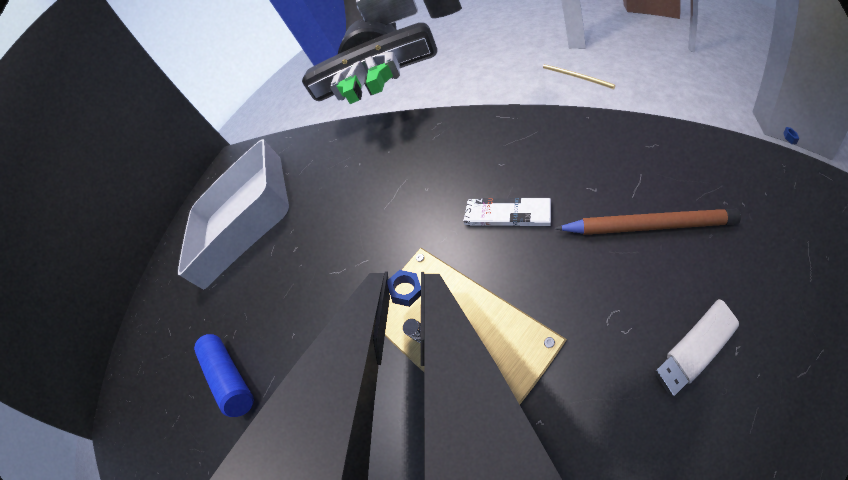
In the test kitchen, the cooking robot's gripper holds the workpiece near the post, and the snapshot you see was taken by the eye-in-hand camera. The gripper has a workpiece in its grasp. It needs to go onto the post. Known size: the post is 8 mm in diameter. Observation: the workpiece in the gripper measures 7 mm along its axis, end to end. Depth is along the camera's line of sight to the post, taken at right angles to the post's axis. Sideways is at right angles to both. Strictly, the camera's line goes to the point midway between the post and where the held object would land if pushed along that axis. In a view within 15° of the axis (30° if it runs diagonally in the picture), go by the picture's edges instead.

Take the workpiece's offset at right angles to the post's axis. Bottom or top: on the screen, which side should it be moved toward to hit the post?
bottom

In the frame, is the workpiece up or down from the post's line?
It's up from the line in the frame.

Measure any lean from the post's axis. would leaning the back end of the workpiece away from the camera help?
yes

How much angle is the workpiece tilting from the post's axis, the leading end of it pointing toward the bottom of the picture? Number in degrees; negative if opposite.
+16

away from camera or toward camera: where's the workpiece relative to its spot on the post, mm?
away from camera, 9.0 mm
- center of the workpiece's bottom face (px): (404, 292)
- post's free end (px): (410, 326)
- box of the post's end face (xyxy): [402, 318, 418, 335]
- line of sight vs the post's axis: 29°
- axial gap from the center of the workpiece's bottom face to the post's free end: 7.0 mm
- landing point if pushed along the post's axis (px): (411, 298)
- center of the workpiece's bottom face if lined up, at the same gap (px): (403, 321)
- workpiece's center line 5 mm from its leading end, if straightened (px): (399, 287)
